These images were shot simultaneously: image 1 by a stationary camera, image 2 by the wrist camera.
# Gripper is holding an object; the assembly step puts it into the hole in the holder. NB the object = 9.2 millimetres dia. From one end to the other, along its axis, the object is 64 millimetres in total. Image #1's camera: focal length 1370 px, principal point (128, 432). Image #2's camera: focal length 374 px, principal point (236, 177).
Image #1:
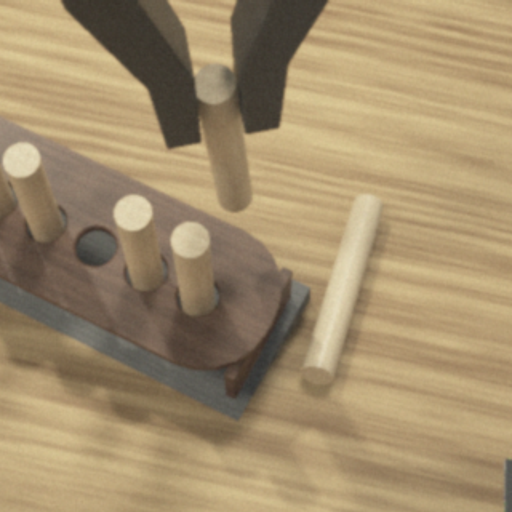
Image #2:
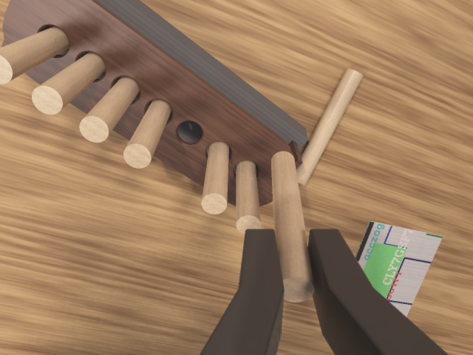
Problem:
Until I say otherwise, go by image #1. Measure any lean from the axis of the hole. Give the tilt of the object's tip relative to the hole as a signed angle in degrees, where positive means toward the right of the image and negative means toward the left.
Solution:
+3°
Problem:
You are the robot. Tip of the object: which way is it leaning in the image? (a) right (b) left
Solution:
a
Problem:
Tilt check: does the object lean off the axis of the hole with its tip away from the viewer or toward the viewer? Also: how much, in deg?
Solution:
1 degree away
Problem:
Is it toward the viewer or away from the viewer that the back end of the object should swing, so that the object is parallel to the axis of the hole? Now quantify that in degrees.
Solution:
1 degree away
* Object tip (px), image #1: (235, 195)
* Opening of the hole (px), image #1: (95, 246)
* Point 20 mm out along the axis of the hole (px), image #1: (86, 217)
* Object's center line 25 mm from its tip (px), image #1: (227, 156)
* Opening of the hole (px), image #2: (189, 133)
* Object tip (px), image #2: (282, 161)
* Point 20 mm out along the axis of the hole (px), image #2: (184, 154)
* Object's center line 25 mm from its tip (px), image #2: (286, 198)
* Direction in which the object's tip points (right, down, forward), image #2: [0.06, -0.53, 0.84]
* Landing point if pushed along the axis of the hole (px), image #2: (277, 138)
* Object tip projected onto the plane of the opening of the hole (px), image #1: (236, 228)
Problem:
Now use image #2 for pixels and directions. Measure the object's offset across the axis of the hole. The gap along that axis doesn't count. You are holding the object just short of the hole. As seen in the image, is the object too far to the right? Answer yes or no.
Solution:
Yes
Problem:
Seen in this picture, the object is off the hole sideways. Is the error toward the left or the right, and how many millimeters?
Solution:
Toward the right, 38.6 mm
